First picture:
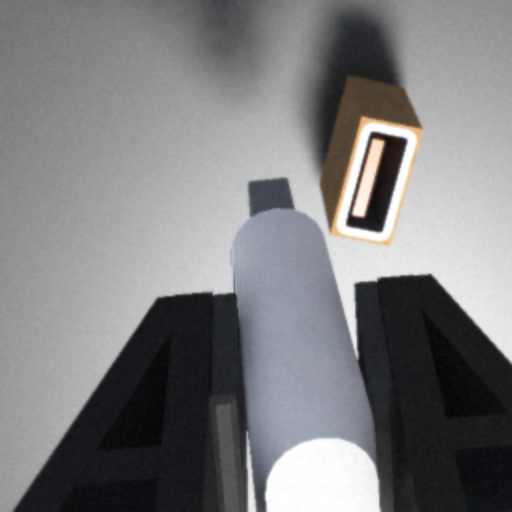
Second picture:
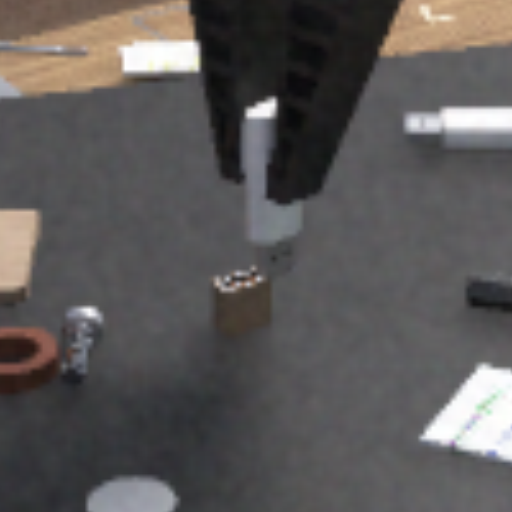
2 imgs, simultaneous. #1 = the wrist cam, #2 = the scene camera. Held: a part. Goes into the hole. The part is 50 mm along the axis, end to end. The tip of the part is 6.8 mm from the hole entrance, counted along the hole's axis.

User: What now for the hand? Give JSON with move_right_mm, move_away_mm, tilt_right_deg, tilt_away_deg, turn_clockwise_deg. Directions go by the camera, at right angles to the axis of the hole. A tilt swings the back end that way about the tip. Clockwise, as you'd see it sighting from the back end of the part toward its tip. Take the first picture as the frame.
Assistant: {"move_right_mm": 12.8, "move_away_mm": 0.5, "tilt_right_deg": -2, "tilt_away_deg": -1, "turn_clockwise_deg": 18}
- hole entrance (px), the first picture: (376, 182)
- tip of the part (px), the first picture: (271, 228)
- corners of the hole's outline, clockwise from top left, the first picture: (369, 129), (409, 137), (382, 234), (343, 226)
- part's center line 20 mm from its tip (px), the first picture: (287, 320)
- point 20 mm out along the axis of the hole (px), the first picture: (401, 260)
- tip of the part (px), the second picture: (275, 271)
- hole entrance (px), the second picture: (241, 279)
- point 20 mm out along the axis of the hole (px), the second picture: (239, 217)
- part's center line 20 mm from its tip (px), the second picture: (272, 207)
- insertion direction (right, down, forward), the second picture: [-0.01, 0.90, 0.44]
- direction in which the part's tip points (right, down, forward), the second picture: [0.01, 0.91, 0.41]
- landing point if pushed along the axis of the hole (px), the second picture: (276, 292)
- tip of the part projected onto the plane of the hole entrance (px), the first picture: (268, 203)

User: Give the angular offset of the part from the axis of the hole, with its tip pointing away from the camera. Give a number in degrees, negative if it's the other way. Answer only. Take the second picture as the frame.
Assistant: -2

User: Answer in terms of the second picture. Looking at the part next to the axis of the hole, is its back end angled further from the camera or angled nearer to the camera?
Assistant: further
